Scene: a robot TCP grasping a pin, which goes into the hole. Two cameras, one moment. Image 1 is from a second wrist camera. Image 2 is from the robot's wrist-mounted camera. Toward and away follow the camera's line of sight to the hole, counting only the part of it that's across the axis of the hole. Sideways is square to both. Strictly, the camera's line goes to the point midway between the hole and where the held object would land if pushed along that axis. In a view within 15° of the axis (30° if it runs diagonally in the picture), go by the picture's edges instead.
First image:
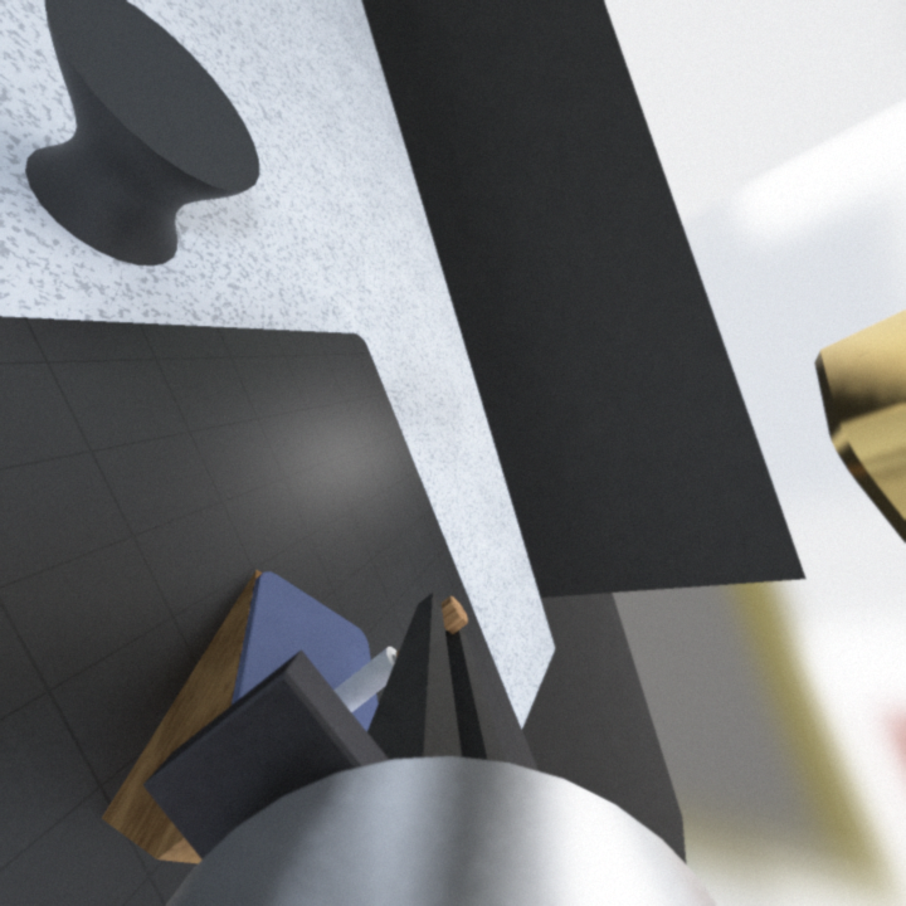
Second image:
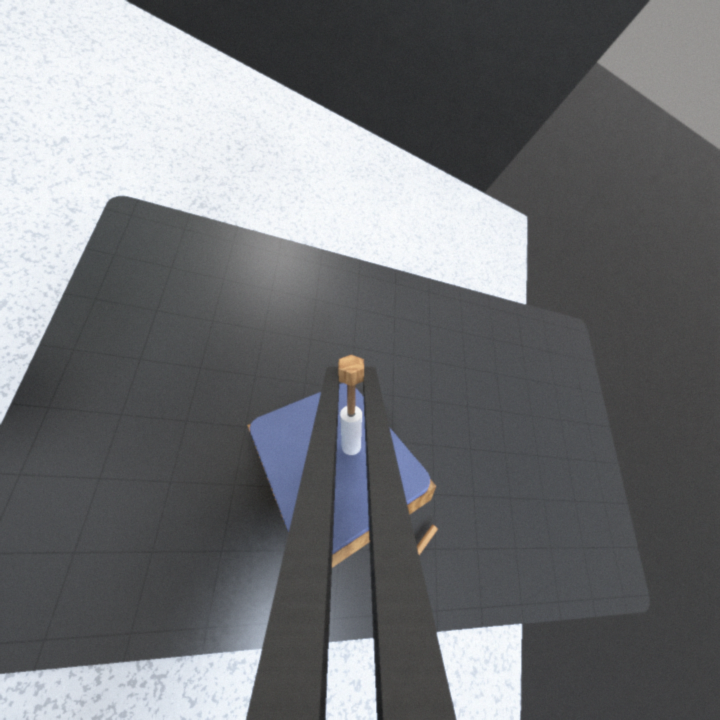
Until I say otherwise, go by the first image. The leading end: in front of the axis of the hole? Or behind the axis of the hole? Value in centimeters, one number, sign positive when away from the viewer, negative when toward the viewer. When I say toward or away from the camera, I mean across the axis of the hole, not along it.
-0.01
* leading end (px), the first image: (398, 656)
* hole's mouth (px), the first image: (395, 659)
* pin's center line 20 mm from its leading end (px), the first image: (435, 627)
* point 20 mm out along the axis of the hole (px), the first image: (431, 630)
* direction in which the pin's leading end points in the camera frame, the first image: [-0.78, 0.62, 0.00]
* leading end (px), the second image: (351, 411)
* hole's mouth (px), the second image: (351, 413)
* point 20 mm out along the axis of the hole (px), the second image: (351, 387)
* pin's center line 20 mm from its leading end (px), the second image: (351, 384)
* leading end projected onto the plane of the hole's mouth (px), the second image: (351, 413)
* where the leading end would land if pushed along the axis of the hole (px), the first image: (395, 659)
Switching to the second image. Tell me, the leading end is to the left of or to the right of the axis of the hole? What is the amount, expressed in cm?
0.00 cm
